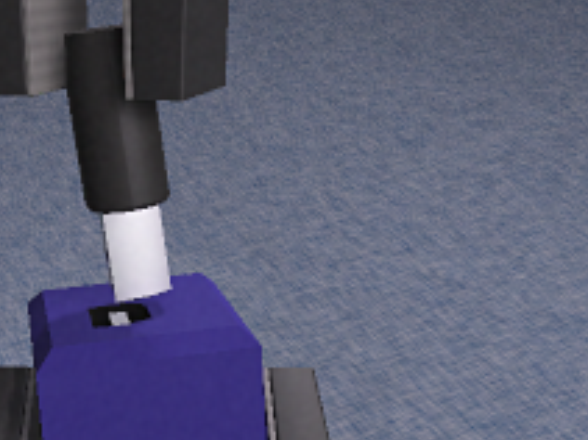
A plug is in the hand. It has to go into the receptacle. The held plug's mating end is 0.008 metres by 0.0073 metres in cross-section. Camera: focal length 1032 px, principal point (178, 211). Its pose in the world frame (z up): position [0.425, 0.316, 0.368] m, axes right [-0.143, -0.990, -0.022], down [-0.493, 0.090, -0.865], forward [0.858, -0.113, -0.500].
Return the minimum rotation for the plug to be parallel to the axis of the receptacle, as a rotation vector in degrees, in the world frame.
[4, -1, -1]
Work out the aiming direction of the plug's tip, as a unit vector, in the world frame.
[-0.31, -0.07, -0.95]
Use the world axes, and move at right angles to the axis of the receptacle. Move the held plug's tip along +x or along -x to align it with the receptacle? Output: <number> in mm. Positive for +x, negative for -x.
-2.0
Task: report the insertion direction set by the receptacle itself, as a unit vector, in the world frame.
[-0.29, 0.00, -0.96]
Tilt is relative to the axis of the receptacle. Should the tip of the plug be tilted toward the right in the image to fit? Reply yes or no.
no
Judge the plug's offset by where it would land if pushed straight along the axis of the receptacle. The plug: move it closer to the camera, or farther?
Closer
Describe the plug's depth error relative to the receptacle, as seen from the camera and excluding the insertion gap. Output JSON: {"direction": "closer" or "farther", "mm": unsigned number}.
{"direction": "farther", "mm": 2.3}
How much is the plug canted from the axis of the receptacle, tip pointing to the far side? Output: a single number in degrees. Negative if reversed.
-1
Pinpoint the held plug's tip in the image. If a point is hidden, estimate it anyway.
(140, 290)
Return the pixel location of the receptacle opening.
(119, 314)
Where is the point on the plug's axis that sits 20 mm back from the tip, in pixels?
(118, 140)
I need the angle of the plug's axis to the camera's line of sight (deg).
73
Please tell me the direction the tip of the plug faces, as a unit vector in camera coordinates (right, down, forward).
[0.14, 0.97, 0.22]
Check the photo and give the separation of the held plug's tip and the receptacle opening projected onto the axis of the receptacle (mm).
2.3
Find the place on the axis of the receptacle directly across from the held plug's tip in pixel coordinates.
(118, 297)
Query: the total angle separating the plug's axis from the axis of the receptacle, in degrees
4
